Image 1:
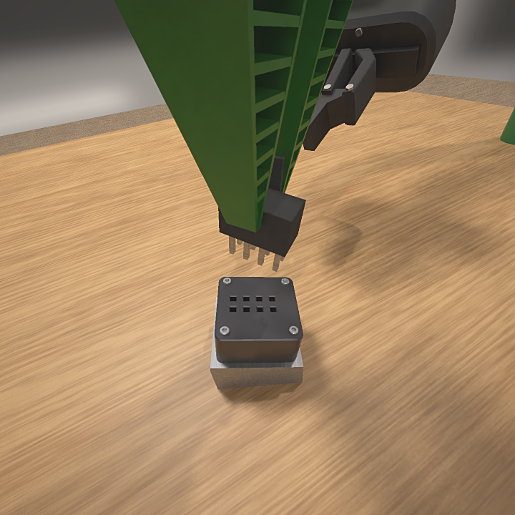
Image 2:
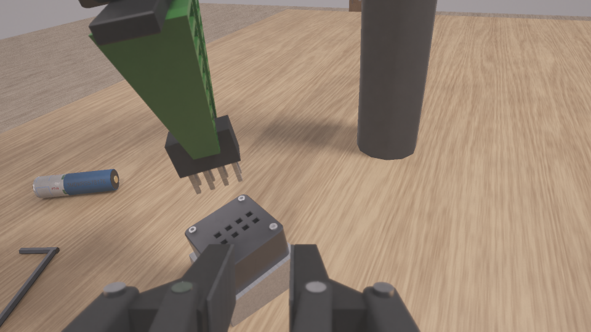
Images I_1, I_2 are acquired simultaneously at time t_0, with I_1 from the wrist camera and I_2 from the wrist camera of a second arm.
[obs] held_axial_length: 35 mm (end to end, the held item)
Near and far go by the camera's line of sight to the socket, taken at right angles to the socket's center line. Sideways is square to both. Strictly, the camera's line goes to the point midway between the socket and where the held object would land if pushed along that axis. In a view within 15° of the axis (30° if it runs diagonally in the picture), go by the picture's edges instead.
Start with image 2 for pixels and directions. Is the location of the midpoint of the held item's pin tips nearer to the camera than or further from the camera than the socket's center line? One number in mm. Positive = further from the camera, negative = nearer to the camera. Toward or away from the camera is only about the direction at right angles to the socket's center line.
0.0

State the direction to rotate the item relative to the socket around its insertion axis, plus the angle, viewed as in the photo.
counterclockwise, 28°

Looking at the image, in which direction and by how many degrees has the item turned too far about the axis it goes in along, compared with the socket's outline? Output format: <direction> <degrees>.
clockwise 28

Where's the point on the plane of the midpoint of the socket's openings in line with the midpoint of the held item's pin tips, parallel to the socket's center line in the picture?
(237, 227)

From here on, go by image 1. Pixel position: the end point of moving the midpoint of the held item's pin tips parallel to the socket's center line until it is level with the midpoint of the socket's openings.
(252, 303)

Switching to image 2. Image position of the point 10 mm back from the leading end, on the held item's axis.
(213, 168)

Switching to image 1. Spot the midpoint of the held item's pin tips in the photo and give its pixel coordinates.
(256, 255)

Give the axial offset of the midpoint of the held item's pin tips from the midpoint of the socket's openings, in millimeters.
38.4 mm

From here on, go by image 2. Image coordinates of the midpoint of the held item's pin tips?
(219, 182)

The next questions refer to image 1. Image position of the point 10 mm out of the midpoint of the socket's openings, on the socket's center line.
(253, 292)

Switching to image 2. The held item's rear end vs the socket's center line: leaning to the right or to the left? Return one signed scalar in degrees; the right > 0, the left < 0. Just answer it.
-2

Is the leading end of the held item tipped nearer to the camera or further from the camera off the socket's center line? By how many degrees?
Nearer, 5 deg

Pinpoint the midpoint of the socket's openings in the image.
(236, 227)

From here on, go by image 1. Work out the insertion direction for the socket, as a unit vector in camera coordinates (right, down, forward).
[-0.06, 0.75, 0.66]

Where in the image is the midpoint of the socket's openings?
(253, 303)
